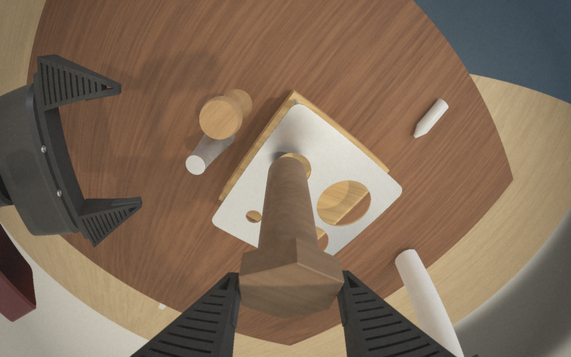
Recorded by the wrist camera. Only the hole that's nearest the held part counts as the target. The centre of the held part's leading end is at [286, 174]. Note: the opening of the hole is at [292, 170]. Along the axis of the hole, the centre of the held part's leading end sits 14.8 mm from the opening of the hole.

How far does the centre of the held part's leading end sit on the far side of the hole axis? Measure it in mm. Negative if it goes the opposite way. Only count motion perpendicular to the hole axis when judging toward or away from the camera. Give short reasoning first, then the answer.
Tip at [286, 174], hole at [292, 170]
Gap along the axis ≈ 14.8 mm
Pushed straight in, it lands at [286, 166]
Its miss has a component of 4.4 px to the near side
Scale that way ≈ 1.03 px/mm
Offset = 4.4 / 1.03 = 4.3 mm
Final answer: -4.3

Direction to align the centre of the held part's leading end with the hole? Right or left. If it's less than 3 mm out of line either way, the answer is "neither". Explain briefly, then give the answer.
Tip at [286, 174], hole at [292, 170]
Gap along the axis ≈ 14.8 mm
Pushed straight in, it lands at [286, 166]
Its miss has a component of 5.5 px left
Scale that way ≈ 1.15 px/mm
Offset = 5.5 / 1.15 = 4.8 mm
Final answer: Right
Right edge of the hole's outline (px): [311, 169]
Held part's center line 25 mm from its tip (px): [287, 190]
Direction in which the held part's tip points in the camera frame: [0.00, -0.48, 0.88]
